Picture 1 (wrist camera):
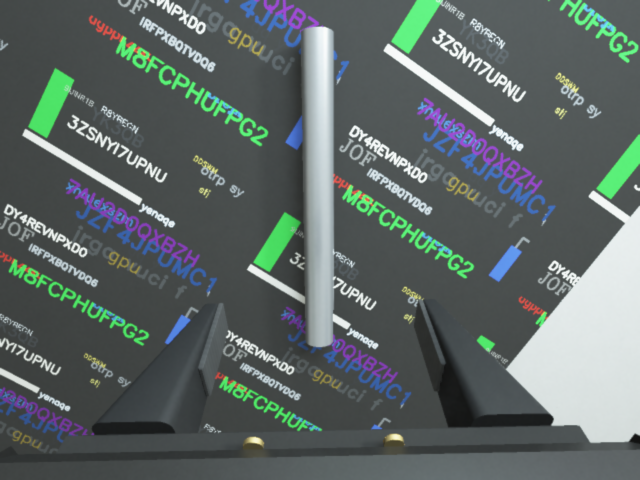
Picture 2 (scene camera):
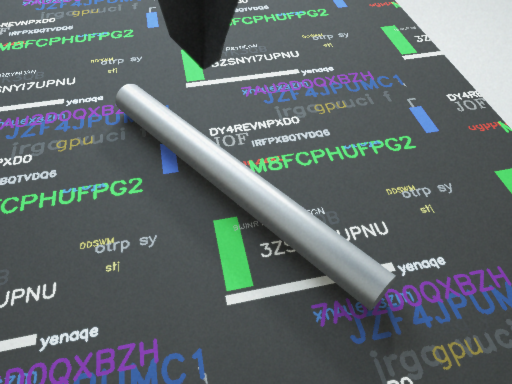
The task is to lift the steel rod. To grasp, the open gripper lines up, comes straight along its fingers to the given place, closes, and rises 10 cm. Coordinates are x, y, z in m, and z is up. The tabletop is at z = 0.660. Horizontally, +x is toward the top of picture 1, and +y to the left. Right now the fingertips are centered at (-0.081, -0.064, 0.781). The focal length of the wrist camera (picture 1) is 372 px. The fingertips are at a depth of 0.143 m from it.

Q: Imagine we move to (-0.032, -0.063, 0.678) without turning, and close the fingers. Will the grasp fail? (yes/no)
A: yes

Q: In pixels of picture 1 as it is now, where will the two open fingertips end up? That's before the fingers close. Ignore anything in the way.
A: (260, 176) and (375, 174)

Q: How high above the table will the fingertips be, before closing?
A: 0.018 m
